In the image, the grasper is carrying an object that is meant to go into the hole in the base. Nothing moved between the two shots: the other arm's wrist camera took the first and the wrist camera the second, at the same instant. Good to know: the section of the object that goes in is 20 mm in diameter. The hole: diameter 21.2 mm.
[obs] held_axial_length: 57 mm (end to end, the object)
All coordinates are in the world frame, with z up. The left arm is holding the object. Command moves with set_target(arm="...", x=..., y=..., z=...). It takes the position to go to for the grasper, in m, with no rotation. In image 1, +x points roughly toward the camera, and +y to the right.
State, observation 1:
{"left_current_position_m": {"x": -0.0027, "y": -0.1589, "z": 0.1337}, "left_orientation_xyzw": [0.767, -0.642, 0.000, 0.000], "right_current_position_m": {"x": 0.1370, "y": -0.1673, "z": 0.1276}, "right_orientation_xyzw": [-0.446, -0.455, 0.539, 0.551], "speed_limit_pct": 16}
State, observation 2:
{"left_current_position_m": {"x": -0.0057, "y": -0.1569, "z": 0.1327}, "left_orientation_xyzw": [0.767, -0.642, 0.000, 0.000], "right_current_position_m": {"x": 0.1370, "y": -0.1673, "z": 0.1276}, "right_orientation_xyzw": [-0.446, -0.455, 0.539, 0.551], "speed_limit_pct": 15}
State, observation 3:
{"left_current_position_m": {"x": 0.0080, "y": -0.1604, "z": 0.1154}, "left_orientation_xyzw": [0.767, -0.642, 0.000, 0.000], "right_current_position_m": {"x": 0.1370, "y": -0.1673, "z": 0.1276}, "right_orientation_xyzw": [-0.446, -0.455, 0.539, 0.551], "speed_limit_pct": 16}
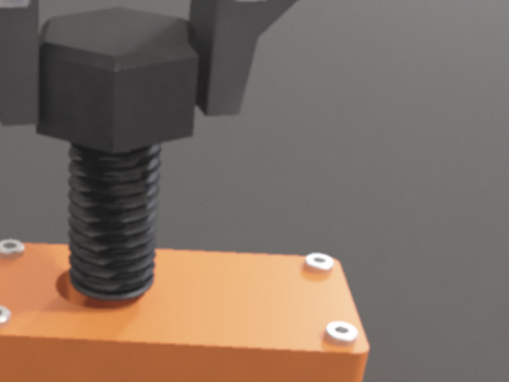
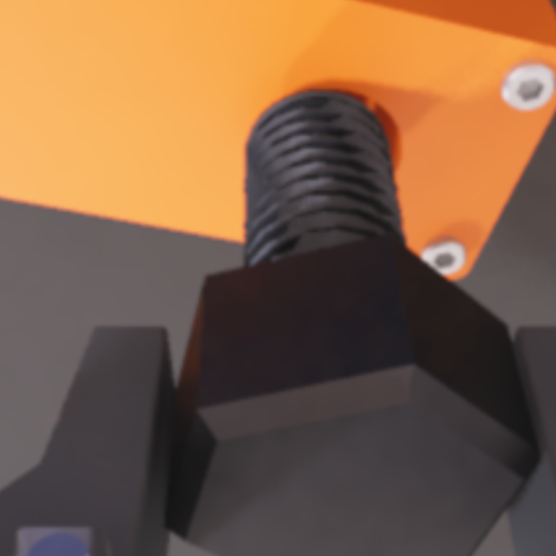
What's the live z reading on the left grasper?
0.1154 m

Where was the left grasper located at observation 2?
{"x": -0.0057, "y": -0.1569, "z": 0.1327}

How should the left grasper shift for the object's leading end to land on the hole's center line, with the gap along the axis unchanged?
set_target(arm="left", x=0.0054, y=-0.1626, z=0.1154)
